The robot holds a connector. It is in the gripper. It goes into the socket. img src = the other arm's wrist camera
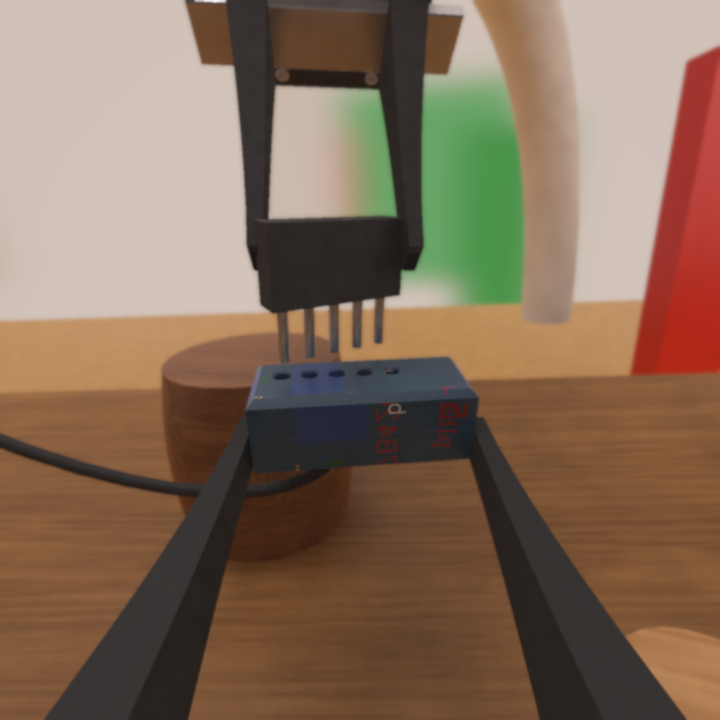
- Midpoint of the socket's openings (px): [337, 373]
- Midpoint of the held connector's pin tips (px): [334, 351]
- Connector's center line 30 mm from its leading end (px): [333, 250]
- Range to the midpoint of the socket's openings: 12.6 cm
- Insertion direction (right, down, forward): [0.01, 0.91, 0.41]
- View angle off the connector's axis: 68°
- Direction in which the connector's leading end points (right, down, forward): [-0.02, 0.92, 0.39]
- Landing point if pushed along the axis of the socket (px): [334, 363]
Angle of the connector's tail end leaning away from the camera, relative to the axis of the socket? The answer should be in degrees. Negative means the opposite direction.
+1
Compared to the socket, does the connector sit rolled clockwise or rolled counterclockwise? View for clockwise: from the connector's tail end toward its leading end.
Counterclockwise
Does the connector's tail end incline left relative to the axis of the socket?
No
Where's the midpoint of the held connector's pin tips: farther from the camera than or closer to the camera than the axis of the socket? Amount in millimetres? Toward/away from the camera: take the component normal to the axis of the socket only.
Farther, 6 mm
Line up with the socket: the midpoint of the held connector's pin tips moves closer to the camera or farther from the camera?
Closer
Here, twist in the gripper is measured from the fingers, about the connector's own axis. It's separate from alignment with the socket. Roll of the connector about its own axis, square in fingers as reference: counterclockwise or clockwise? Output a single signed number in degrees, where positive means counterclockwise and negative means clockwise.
+26
